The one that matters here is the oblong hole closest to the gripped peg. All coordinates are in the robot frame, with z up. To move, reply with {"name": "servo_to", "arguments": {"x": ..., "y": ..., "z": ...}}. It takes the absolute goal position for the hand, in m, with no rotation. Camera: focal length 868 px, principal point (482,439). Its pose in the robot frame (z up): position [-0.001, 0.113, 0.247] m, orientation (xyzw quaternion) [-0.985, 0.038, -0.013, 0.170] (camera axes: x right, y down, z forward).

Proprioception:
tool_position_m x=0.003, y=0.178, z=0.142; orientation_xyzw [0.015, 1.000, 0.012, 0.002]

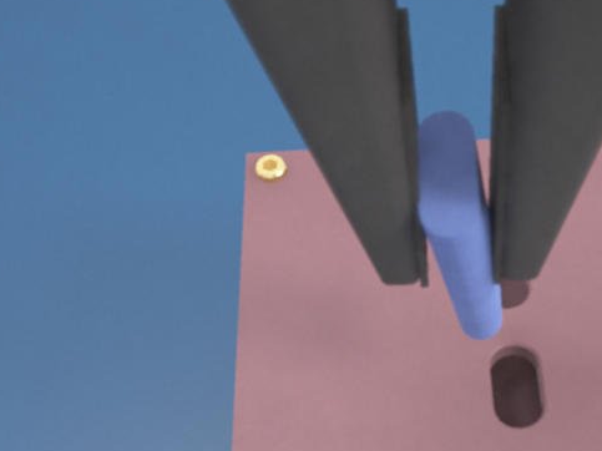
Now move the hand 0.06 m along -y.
{"name": "servo_to", "arguments": {"x": 0.003, "y": 0.118, "z": 0.142}}
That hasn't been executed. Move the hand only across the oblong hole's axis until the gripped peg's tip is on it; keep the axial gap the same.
{"name": "servo_to", "arguments": {"x": 0.009, "y": 0.172, "z": 0.143}}
